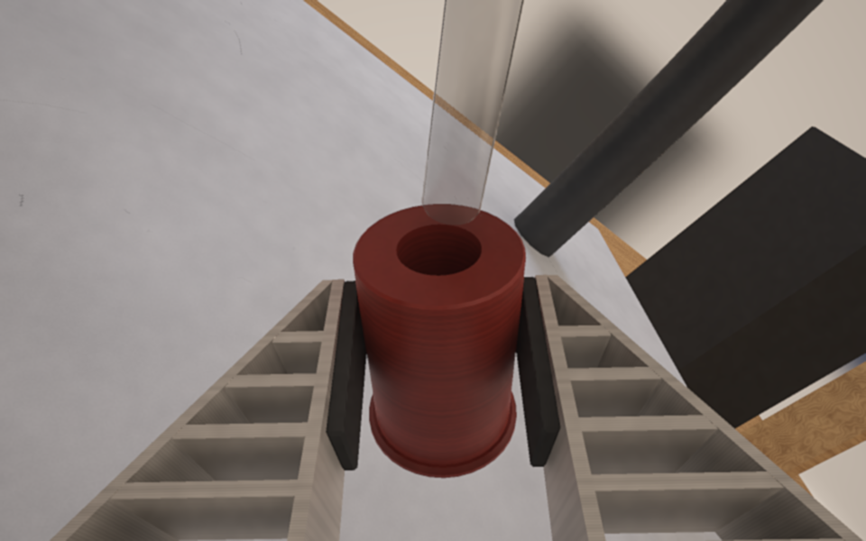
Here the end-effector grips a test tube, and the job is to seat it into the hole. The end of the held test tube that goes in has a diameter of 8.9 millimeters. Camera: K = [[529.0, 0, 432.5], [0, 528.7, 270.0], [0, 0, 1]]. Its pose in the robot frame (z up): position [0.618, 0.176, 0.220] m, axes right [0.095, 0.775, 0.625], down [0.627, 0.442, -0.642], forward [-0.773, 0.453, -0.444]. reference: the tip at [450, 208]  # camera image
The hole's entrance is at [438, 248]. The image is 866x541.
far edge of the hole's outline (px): [438, 224]
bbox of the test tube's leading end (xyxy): [424, 193, 476, 225]
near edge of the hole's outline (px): [438, 275]
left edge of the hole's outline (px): [396, 248]
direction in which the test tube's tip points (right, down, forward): [-0.11, 0.74, 0.67]
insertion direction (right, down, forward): [0.02, 0.78, 0.63]
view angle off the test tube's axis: 55 deg
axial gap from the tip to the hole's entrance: 4.6 mm
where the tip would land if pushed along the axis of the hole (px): [450, 233]
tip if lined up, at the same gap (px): [438, 222]
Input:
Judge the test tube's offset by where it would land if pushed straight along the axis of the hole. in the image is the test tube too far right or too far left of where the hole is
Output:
too far right
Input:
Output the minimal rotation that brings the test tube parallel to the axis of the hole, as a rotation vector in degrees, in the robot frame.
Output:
[7, -3, -2]
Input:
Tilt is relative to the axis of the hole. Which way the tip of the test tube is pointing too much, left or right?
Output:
It points too much to the left.
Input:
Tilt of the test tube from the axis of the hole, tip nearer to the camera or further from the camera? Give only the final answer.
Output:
further
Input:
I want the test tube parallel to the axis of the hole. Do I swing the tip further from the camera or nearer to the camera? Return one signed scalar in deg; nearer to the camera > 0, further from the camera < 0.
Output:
3
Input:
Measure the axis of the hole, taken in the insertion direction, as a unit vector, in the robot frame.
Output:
[0.00, 0.65, -0.76]
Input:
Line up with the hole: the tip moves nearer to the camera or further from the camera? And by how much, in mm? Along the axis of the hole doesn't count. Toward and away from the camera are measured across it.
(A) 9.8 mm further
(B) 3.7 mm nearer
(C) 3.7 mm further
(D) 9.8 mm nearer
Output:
B
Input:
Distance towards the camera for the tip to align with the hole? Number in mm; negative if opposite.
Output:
3.7
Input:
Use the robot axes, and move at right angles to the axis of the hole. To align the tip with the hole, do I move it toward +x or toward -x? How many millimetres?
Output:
+x, 3.5 mm
